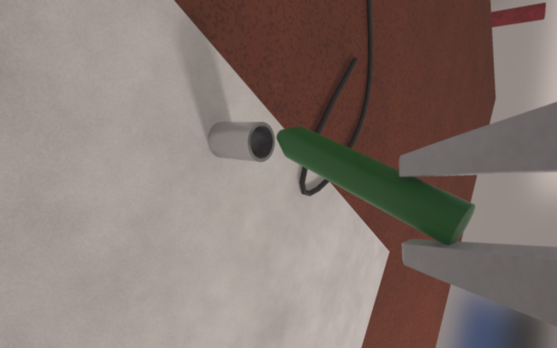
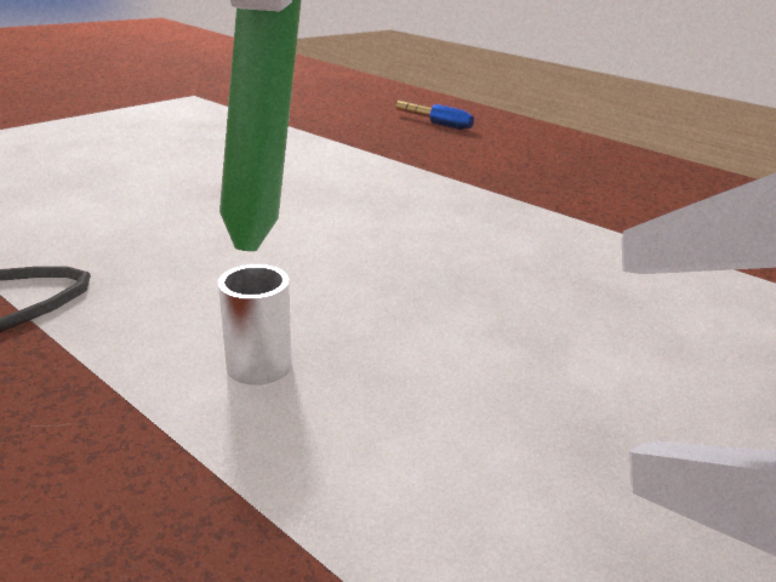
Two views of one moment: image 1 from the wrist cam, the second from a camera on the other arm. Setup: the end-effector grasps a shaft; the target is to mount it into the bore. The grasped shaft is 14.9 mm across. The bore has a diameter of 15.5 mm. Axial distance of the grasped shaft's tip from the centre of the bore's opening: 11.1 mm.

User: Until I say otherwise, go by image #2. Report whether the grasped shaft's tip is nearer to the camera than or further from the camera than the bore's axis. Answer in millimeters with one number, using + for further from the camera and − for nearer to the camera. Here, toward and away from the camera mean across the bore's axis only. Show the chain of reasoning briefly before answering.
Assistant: Image #2: leading end at (246, 249), bore at (253, 280)
Image #1: leading end at (281, 135), bore at (262, 142)
Let g be the gap along the axis, d the offset away from image #2's camera, and s the offset to the right in image #2
s ≈ -1.5 mm
In image #2 it looks 8.1 mm out along the axis: 0.87 g + 0.48 d = 8.1
In image #1 it looks -3.5 mm across the axis (down is positive): 0.93 d + 0.36 s = -3.5
Solving: g = 11.1 mm, d = -3.2 mm
Answer: -3.2

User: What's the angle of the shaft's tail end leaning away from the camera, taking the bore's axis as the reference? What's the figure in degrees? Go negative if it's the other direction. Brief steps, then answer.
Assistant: If it were straight, the shaft would be seen about 64° from end-on
It's seen about 80° from end-on
Its tail end leans 80 - 64 = 16° further from the camera, so its leading end points nearer to the camera
Answer: 16

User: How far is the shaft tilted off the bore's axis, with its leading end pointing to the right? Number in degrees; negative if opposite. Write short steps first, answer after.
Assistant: Leading end at (246, 249)
50 mm back along its center line: (265, 45)
If it were straight, that would be at (231, 43)
The difference has a component of 34.7 px to the right
At about 4.44 px/mm, that's 34.7 / 4.44 = 7.8 mm
Its tail end leans asin(7.8 / 50) = 9° that way, so its leading end points to the left
Answer: -9

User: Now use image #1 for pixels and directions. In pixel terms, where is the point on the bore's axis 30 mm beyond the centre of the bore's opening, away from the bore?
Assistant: (316, 145)

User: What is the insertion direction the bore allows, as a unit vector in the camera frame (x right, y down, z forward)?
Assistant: [-0.77, -0.10, 0.63]

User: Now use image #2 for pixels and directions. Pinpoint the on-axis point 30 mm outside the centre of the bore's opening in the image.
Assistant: (246, 174)

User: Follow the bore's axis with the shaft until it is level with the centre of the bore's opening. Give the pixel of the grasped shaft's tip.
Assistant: (248, 286)

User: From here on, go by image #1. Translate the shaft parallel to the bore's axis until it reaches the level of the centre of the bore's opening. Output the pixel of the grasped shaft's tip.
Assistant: (262, 134)
